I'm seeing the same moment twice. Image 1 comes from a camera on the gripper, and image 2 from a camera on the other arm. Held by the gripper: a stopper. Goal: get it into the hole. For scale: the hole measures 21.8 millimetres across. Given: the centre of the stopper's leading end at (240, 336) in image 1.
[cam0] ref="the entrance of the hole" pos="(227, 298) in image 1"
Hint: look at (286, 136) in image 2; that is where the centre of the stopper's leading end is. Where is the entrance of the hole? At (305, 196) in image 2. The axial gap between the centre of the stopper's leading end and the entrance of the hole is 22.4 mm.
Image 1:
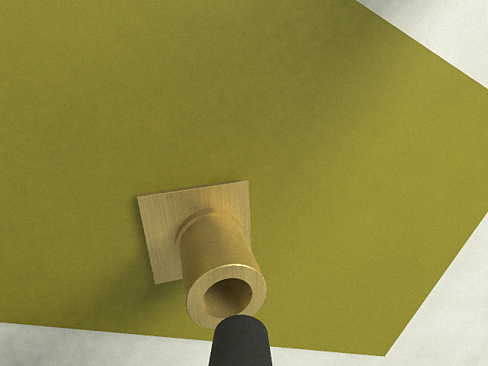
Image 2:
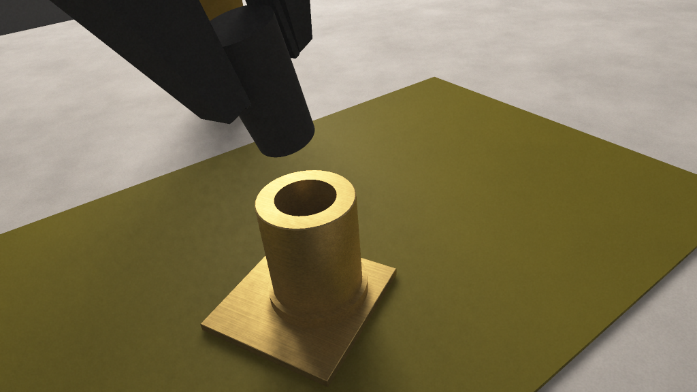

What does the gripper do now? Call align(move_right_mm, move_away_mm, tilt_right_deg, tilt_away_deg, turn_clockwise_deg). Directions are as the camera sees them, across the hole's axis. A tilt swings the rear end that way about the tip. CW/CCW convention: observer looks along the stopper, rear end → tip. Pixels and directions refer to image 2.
align(3.1, -2.8, 13, 9, 0)
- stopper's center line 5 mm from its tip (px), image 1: (240, 348)
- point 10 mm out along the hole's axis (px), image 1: (232, 317)
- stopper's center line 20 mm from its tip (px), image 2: (262, 85)
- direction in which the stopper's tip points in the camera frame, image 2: [0.26, 0.67, 0.69]
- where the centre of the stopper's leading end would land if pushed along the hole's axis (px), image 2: (295, 193)
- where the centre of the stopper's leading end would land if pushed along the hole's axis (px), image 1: (227, 291)
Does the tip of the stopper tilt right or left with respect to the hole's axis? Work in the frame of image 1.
right
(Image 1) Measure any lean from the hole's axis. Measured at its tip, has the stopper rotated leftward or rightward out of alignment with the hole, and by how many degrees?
Rightward, 14°
